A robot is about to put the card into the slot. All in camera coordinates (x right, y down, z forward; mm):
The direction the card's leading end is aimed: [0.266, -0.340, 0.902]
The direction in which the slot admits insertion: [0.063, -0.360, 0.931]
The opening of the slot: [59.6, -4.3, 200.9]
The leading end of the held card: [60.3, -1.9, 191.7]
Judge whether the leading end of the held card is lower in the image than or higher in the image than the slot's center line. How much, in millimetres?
1.0 mm higher
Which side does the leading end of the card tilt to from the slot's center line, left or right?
Right
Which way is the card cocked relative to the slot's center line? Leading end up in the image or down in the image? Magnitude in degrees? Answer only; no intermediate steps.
0.5° down
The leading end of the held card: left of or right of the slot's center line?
Right
